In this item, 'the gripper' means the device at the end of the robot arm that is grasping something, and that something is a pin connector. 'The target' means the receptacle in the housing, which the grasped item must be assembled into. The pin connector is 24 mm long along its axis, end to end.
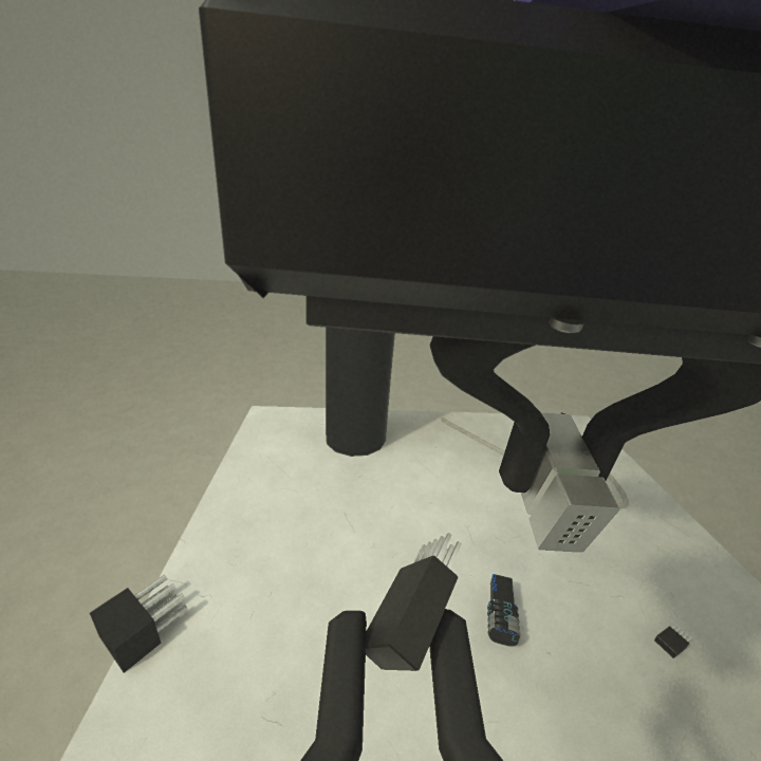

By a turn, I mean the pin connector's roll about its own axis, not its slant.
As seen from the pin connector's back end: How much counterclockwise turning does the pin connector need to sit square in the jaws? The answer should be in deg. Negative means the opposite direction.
30.8
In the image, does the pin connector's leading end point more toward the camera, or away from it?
Away
